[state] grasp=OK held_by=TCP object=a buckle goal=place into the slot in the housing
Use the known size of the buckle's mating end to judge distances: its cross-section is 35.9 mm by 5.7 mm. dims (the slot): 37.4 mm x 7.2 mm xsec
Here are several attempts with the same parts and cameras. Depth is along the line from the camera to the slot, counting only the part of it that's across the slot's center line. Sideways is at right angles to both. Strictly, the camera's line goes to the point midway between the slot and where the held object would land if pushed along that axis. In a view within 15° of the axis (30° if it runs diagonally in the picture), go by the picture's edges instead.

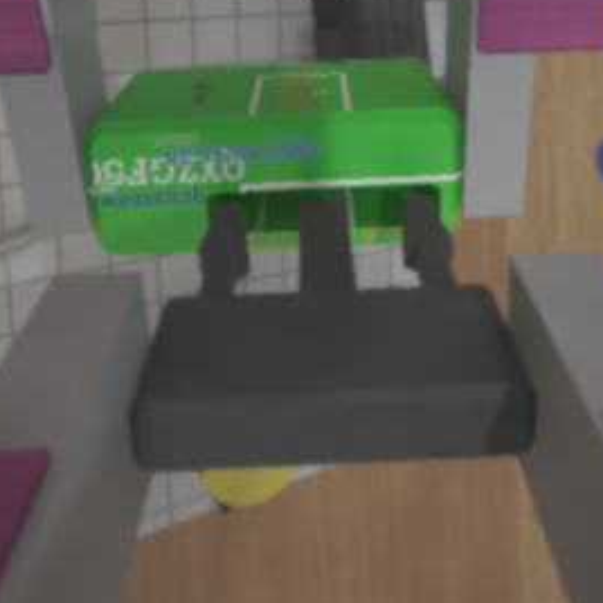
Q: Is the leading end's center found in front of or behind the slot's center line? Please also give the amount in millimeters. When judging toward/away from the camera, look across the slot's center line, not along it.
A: 0.0 mm
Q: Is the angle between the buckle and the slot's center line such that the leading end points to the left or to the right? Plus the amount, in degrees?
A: 0.0 degrees
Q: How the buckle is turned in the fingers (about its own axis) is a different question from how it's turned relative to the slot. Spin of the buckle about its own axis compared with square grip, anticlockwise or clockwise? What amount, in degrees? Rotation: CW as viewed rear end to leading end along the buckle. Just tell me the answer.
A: 0.0 degrees
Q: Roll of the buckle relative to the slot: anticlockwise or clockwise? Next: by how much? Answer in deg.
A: 0.0 degrees
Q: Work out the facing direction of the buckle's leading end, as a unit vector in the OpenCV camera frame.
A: [-0.02, -0.30, 0.95]

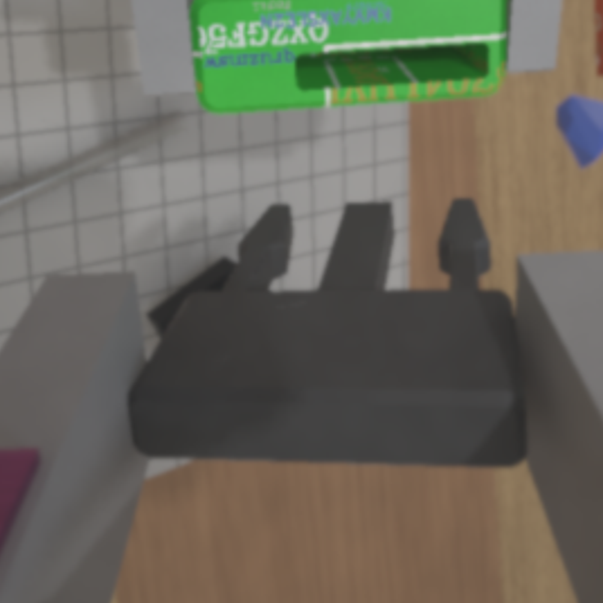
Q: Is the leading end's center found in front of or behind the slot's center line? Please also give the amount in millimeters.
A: Behind, 10.2 mm
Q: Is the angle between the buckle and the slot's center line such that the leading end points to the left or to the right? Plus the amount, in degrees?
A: Right, 13.3 degrees
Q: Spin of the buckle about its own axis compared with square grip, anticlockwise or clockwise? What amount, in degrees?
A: Anticlockwise, 3.4 degrees
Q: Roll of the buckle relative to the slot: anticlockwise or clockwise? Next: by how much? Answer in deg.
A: Anticlockwise, 3.3 degrees
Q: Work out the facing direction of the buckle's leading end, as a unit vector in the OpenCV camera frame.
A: [0.16, -0.29, 0.94]

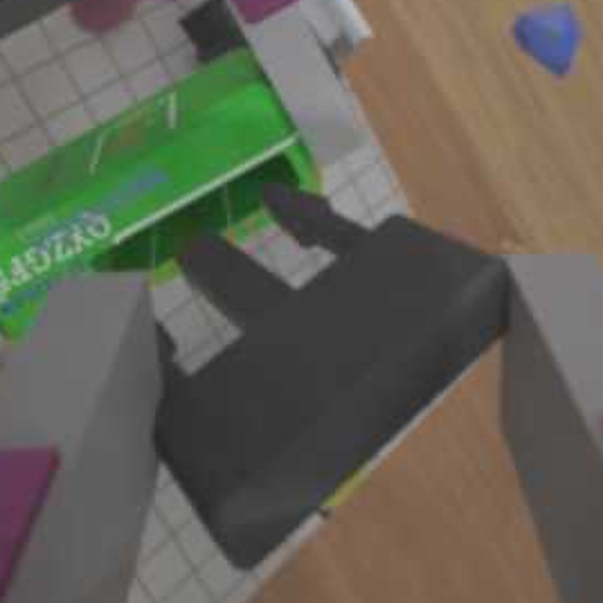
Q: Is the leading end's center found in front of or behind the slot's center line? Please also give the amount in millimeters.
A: 0.0 mm
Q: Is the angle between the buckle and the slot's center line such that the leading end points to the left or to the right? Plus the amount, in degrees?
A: Left, 20.0 degrees
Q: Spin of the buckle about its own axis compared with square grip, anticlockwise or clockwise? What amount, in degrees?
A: Anticlockwise, 25.8 degrees
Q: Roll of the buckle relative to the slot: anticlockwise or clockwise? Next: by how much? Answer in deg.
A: Clockwise, 0.7 degrees
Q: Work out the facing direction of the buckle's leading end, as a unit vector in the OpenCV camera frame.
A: [-0.50, -0.15, 0.85]

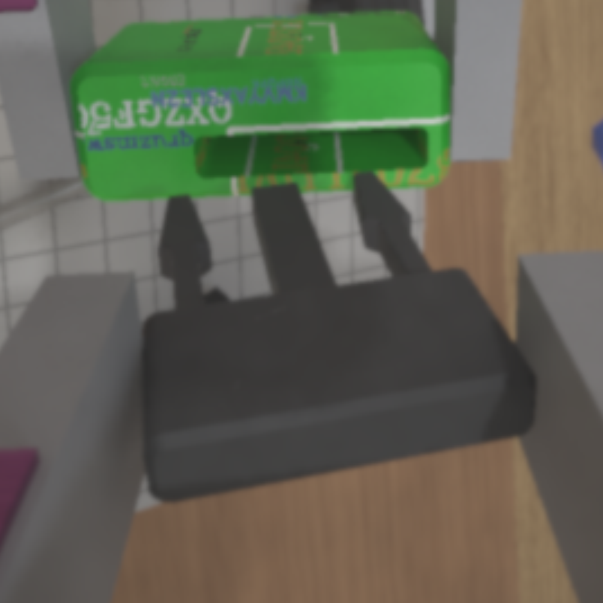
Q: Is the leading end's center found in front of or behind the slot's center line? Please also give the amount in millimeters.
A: Behind, 5.9 mm
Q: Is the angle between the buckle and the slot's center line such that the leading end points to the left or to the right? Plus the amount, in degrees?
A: Left, 11.1 degrees
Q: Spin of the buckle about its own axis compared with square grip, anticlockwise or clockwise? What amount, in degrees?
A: Clockwise, 0.5 degrees
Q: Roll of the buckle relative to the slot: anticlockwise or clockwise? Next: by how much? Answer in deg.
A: 0.0 degrees
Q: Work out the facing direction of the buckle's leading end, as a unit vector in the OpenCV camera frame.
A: [-0.21, -0.37, 0.90]

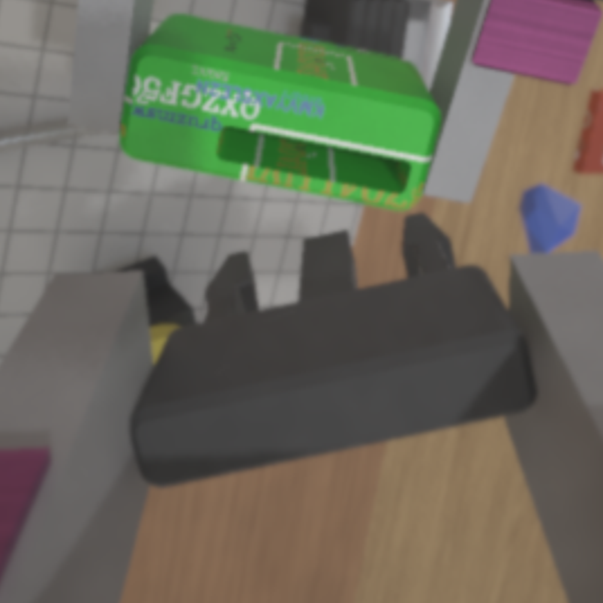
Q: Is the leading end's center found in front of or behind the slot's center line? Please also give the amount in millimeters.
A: Behind, 4.0 mm
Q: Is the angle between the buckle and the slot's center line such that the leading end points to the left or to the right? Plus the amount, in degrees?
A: Right, 0.8 degrees
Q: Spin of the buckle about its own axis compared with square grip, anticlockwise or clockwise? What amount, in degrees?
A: Anticlockwise, 10.4 degrees
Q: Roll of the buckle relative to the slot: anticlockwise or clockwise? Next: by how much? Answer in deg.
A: Anticlockwise, 24.9 degrees
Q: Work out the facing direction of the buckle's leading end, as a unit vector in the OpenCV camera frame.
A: [0.00, -0.15, 0.99]

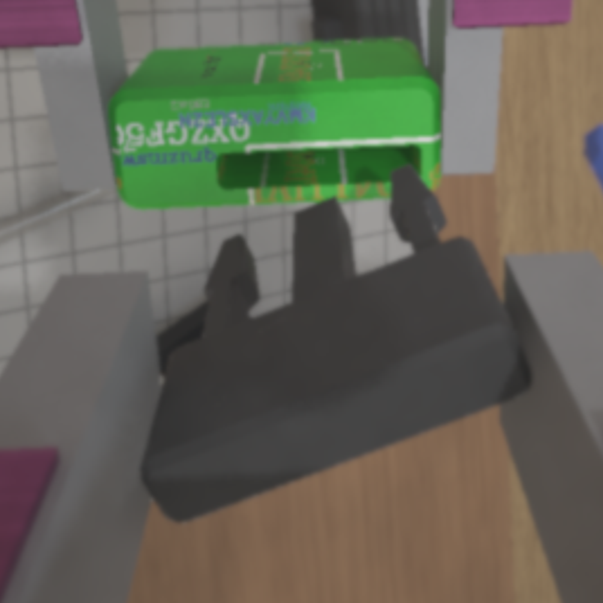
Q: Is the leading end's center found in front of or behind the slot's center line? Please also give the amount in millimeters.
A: Behind, 0.4 mm
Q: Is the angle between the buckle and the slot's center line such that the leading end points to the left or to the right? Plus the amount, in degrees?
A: Left, 0.5 degrees
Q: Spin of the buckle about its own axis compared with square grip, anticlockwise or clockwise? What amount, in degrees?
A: Anticlockwise, 21.0 degrees
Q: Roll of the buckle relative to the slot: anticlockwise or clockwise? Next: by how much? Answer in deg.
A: Anticlockwise, 21.0 degrees
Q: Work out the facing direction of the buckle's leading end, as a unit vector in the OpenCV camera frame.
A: [-0.03, -0.29, 0.96]
